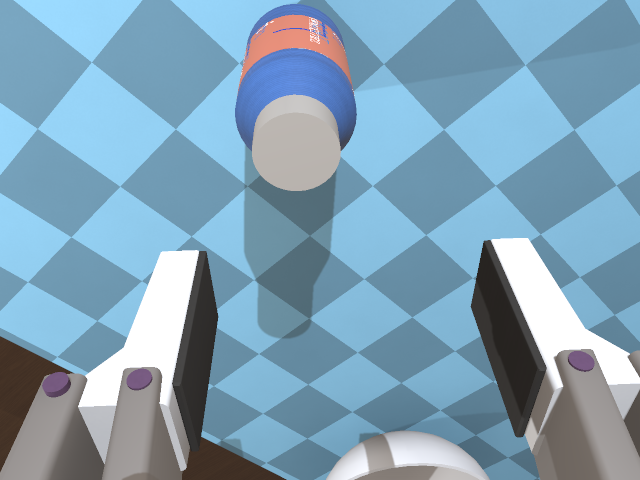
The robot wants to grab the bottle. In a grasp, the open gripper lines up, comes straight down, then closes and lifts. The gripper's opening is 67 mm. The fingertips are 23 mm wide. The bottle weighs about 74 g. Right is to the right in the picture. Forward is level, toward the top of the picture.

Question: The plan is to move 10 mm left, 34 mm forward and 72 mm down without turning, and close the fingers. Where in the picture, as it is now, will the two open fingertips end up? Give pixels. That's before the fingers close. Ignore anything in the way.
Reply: [193, 50] and [404, 43]

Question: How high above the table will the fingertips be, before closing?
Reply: 65 mm

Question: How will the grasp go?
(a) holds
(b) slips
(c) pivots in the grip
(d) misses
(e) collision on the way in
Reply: b
